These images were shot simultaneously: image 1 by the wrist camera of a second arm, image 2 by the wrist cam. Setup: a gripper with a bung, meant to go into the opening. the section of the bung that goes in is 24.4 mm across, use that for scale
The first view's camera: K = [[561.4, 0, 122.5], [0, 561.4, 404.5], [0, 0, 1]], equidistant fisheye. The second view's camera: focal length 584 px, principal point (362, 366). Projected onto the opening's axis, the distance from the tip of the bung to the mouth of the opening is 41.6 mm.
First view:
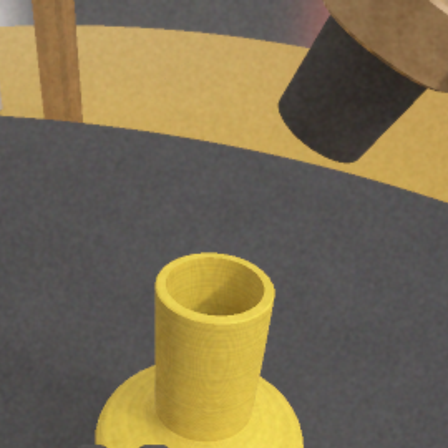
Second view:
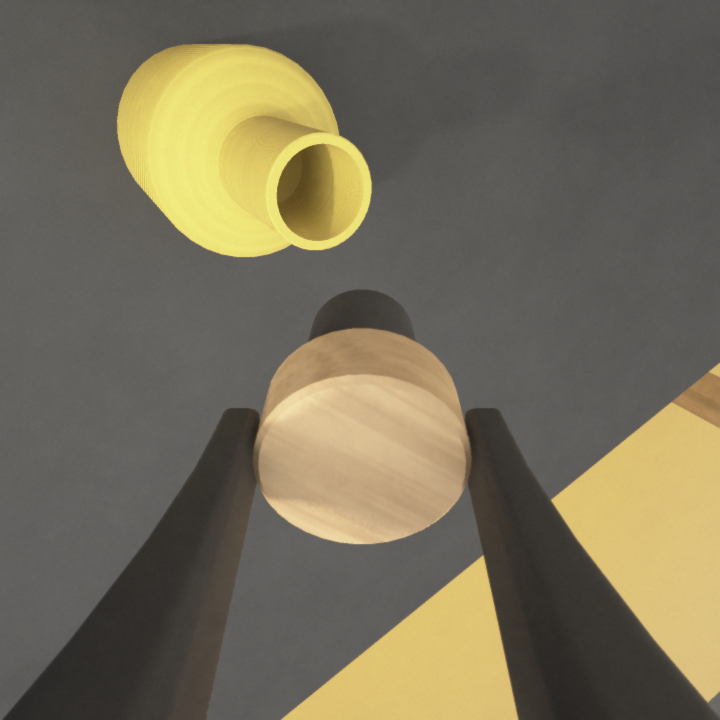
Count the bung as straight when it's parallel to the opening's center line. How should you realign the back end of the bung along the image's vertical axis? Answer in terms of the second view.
Tilt it up
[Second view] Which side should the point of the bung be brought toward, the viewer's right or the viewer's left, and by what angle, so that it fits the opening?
The viewer's left, 28°
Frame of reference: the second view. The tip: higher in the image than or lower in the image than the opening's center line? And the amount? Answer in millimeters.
Lower, 21.8 mm
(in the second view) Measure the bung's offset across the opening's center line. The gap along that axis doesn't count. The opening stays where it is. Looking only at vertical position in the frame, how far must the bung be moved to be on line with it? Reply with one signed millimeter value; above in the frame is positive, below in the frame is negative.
+21.8 mm
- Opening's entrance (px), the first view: (215, 284)
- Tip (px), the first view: (321, 126)
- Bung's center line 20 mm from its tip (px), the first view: (368, 64)
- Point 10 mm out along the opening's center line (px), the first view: (218, 251)
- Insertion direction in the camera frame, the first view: [0.04, 0.67, 0.75]
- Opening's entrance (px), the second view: (321, 194)
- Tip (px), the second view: (362, 336)
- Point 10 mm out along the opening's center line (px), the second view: (337, 202)
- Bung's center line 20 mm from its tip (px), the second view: (362, 385)
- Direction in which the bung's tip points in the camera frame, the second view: [0.00, -0.51, 0.86]
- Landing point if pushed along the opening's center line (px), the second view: (292, 277)
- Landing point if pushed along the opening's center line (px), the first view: (296, 272)
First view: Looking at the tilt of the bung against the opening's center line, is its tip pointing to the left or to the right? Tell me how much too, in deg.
Left, 23°
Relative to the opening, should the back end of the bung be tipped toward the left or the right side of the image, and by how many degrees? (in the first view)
Toward the left side, 23 degrees
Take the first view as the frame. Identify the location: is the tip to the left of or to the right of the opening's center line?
Right
